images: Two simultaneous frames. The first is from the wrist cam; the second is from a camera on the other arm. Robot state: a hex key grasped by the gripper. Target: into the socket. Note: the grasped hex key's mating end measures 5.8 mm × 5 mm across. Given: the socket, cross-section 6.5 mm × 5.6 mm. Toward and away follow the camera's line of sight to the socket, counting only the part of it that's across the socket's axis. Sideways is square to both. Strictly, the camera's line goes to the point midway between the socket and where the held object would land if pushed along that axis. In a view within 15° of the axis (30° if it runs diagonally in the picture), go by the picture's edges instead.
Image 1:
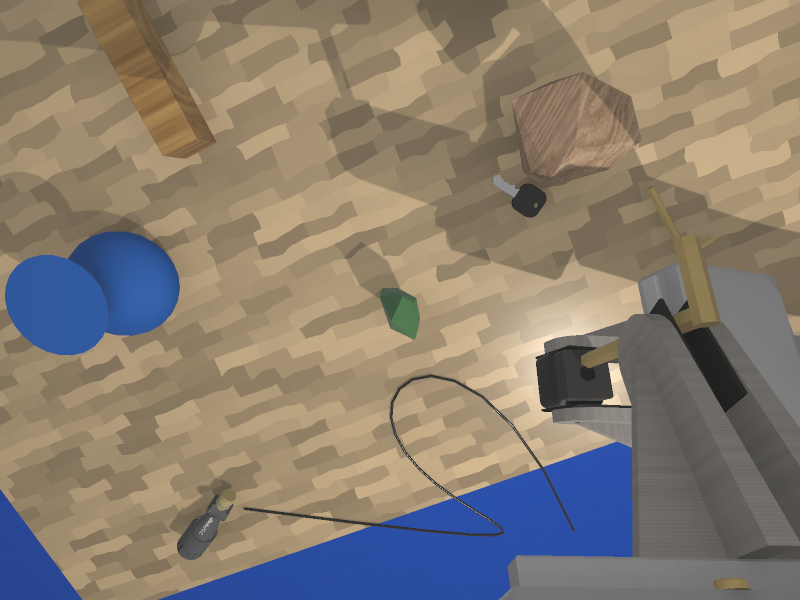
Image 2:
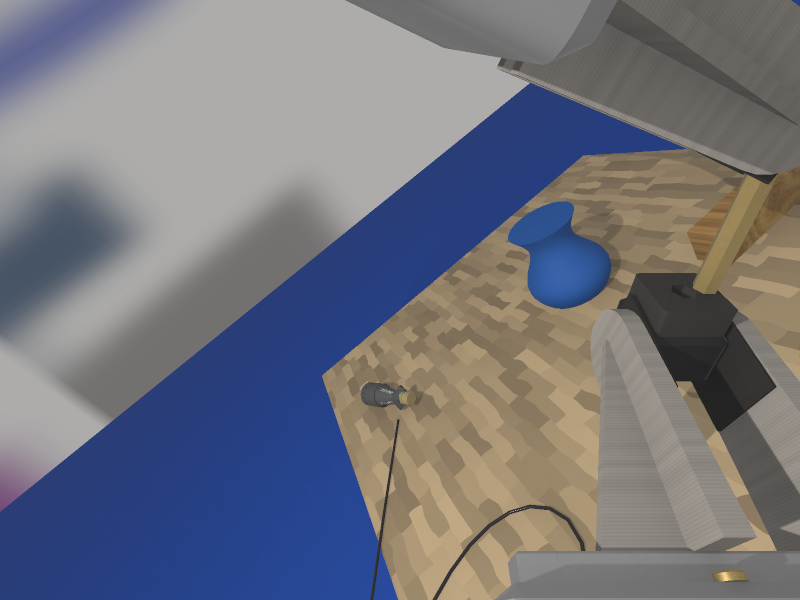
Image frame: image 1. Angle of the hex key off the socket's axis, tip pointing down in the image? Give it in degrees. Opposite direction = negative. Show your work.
Tip at (587, 360)
50 mm back along its center line: (681, 322)
If it were straight, that would be at (681, 322)
The difference has a component of 0.0 px down in the image
At about 4.03 px/mm, that's 0.0 / 4.03 = 0.0 mm
Its rear end leans asin(0.0 / 50) = 0° that way
Final answer: 0
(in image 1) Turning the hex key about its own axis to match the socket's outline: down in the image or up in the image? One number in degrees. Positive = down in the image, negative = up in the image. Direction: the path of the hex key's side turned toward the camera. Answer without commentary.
+1
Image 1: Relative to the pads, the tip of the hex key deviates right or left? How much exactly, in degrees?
left, 5°
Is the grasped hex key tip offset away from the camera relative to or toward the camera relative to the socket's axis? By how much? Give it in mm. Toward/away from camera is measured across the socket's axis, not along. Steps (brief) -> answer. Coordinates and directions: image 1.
Image 1: tip at (587, 360), socket at (587, 373)
Image 2: tip at (703, 289), socket at (684, 291)
Let g be the gap along the axis, d the offset away from image 1's camera, and s the offset downward in image 1
s ≈ -4.3 mm
In image 1 it looks 1.7 mm out along the axis: 0.5 g + 0.87 d + 0.02 s = 1.7
In image 2 it looks 2.0 mm out along the axis: 0.88 g - 0.25 d - 0.41 s = 2.0
Solving: g = 0.7 mm, d = 1.6 mm
Final answer: away, 1.6 mm
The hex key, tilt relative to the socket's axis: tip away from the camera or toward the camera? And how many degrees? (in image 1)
0°
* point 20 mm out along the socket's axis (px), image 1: (618, 362)
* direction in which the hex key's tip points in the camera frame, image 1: [-0.09, 0.35, 0.93]
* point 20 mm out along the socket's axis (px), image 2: (717, 220)
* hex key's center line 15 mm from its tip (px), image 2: (729, 236)
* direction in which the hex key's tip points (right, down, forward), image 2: [0.00, 0.81, 0.58]
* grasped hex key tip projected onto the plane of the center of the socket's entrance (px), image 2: (702, 291)
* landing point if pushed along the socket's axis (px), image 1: (586, 361)
